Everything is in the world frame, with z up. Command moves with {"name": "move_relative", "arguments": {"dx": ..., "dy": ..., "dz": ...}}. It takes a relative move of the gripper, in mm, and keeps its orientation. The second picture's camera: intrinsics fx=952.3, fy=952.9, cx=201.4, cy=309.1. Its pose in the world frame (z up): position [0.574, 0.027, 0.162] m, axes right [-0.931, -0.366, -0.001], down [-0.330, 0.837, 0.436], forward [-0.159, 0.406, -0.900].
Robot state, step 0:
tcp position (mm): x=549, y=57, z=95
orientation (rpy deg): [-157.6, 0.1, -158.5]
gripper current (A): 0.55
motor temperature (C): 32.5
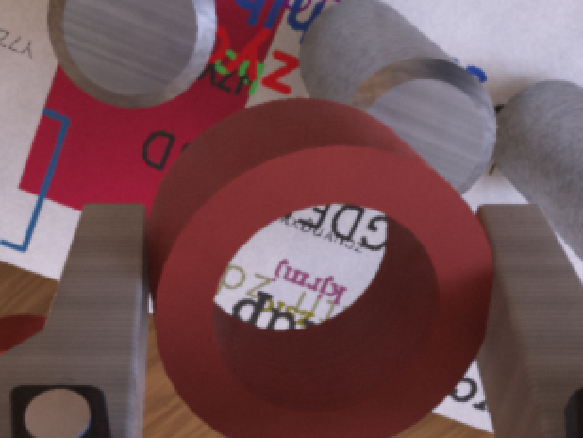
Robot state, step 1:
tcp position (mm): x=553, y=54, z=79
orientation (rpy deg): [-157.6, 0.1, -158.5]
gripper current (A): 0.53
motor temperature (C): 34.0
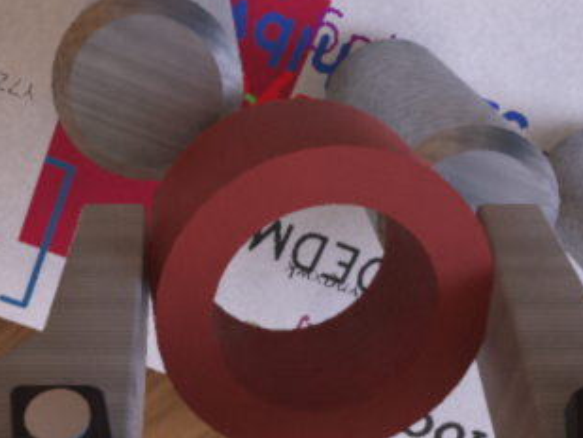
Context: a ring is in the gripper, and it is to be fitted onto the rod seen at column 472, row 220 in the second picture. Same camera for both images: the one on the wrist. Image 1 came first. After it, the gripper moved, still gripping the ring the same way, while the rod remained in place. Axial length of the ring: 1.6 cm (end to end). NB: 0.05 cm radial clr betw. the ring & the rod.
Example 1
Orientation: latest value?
[-157.6, 0.1, -158.5]
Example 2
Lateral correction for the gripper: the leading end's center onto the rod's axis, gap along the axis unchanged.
{"name": "move_relative", "arguments": {"dx": -17, "dy": -8, "dz": 0}}
